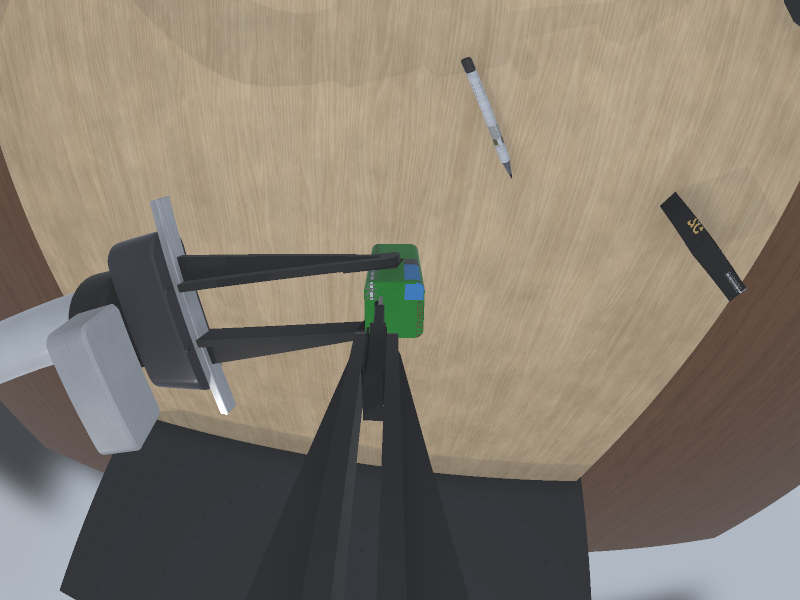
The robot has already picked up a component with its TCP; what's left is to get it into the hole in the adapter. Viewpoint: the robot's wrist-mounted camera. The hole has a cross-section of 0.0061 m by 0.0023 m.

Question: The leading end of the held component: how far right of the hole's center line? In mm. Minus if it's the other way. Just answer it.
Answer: 1.0

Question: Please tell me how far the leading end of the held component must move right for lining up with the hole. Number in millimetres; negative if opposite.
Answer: -1.0

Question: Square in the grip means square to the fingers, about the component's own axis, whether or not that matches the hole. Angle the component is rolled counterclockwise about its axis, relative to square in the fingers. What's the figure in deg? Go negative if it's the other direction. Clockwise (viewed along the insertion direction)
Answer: 0

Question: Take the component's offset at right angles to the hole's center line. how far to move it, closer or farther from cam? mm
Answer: farther, 3.7 mm

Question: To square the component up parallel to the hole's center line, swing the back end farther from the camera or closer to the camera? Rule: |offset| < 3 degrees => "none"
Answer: none

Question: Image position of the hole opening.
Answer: (377, 308)

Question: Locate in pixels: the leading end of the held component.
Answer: (381, 302)

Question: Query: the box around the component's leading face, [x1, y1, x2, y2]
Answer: [378, 295, 383, 309]

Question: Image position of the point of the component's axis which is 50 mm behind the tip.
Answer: (374, 378)

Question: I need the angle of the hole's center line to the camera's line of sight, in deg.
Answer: 24 degrees

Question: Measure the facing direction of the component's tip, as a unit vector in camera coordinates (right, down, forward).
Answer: [-0.01, -0.38, 0.92]

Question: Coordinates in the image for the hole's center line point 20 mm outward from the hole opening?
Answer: (375, 332)

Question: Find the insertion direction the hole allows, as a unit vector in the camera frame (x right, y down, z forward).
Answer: [-0.01, -0.38, 0.92]

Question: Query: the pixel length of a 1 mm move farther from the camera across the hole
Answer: 2.4

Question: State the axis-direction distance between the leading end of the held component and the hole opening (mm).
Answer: 3.3 mm

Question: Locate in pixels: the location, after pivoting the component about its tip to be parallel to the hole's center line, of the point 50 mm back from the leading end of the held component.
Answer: (374, 378)

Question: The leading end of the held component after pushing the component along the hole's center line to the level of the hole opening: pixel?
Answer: (381, 299)
